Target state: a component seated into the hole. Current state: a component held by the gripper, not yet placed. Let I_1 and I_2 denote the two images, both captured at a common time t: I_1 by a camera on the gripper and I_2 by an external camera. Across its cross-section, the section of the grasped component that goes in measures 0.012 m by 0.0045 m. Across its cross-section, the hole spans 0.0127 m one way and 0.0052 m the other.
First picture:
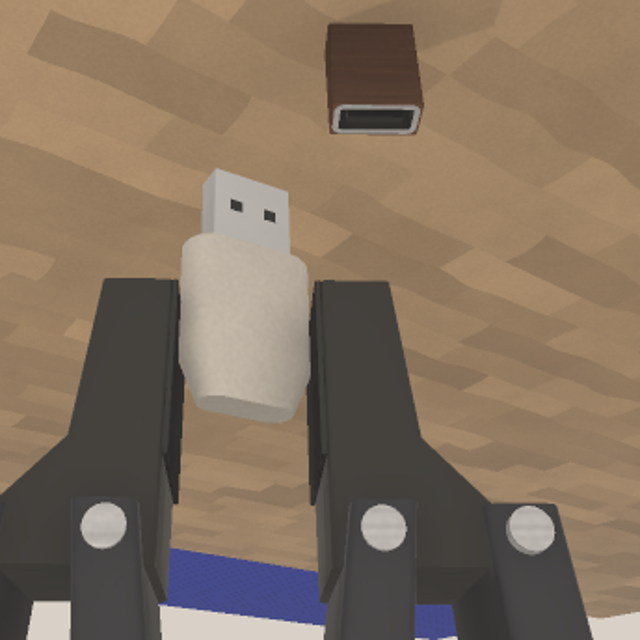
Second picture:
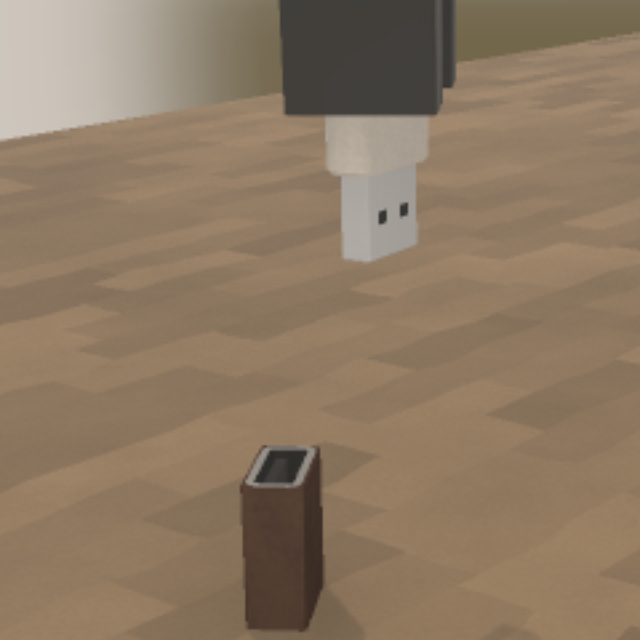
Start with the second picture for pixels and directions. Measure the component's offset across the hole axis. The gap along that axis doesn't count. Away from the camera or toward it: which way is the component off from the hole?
away

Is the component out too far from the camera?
Yes

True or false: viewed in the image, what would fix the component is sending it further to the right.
False

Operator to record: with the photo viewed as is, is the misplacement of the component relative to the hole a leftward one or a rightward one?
Rightward

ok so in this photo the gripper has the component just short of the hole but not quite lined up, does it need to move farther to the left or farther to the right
farther to the left
